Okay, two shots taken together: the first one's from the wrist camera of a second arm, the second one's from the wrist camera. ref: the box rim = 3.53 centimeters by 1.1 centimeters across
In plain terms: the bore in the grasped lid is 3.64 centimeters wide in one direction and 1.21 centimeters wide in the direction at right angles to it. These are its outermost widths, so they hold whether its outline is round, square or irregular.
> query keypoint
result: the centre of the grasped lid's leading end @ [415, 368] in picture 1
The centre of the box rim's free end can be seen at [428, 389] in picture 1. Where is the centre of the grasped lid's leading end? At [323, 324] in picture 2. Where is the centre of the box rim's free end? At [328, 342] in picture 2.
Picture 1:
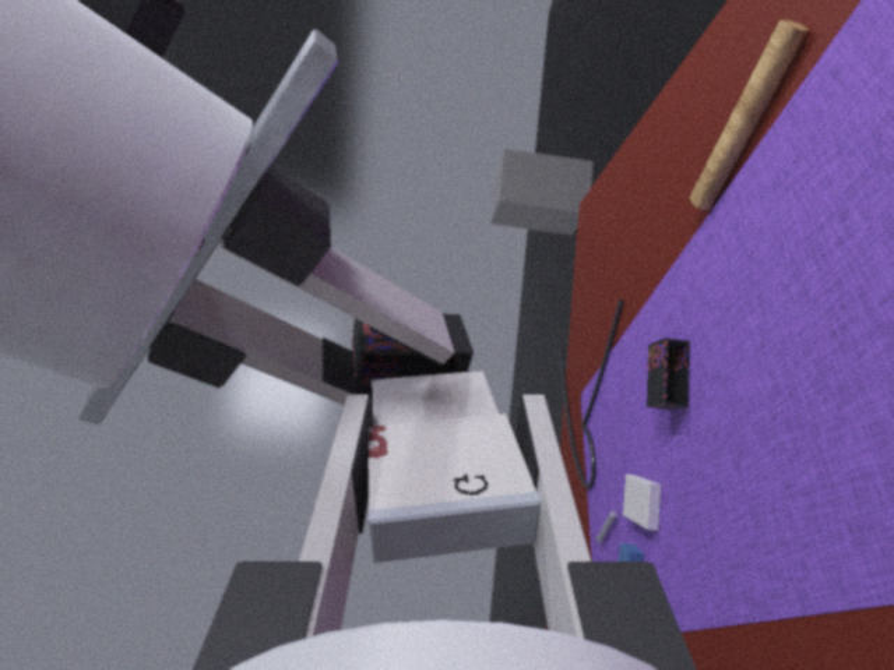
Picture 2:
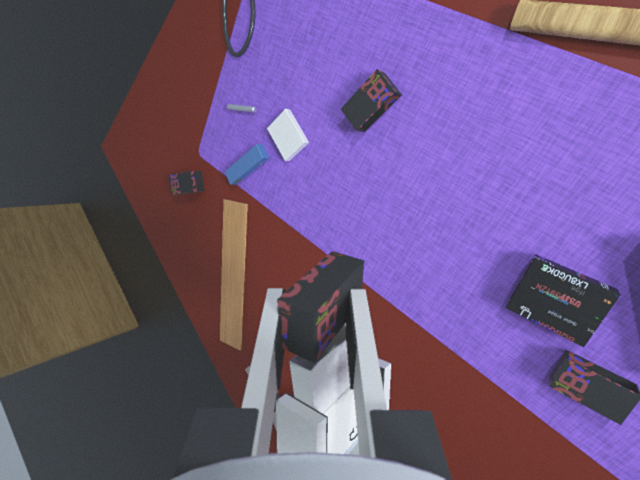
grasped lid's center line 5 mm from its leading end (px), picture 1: [412, 358]
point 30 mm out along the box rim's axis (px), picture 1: [419, 344]
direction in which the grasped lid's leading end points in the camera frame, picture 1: [0.19, 0.63, -0.76]
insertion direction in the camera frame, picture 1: [0.14, 0.48, -0.87]
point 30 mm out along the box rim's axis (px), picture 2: [321, 277]
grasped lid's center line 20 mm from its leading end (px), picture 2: [324, 283]
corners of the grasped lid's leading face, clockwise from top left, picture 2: [330, 293], [360, 304], [313, 363], [279, 347]
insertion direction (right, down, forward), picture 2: [0.09, 0.94, 0.33]
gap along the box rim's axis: 1.12 cm
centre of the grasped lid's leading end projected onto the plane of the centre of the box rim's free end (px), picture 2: [325, 347]
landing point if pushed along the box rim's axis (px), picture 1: [418, 386]
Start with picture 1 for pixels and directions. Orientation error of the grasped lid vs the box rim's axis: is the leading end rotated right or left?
right
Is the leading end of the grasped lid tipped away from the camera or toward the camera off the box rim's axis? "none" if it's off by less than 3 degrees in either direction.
away
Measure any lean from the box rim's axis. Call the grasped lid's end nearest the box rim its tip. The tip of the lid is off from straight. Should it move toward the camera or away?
toward
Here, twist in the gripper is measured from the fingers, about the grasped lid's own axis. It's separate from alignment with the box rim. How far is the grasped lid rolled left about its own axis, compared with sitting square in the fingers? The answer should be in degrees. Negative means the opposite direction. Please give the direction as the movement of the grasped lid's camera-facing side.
30
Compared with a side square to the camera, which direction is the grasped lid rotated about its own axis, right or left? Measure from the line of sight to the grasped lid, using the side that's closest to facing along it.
right
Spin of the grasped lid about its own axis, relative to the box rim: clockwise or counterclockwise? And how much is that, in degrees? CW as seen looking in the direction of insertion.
counterclockwise, 9 degrees
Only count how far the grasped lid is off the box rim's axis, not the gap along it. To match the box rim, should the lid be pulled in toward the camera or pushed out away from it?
Pushed out
